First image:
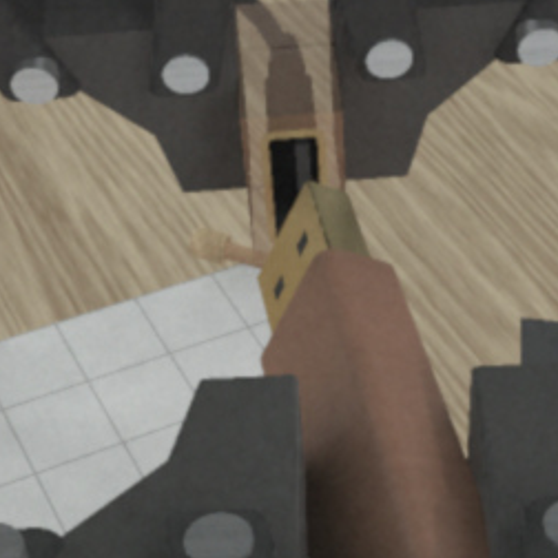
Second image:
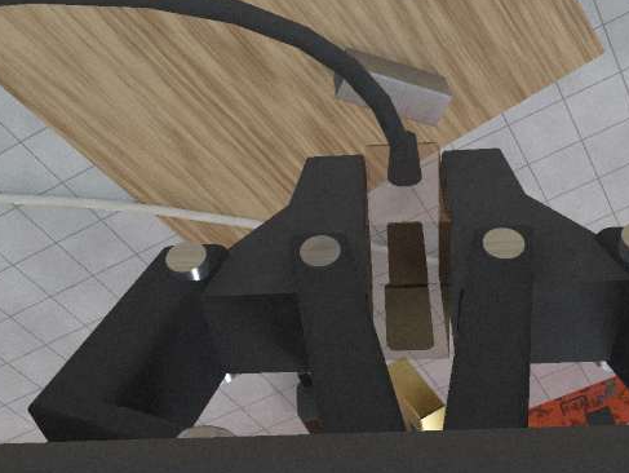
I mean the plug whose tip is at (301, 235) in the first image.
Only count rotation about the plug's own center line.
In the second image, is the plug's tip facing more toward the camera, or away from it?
toward
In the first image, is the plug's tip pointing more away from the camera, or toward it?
away
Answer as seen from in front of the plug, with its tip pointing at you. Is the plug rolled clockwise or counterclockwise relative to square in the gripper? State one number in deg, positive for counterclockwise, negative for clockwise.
28
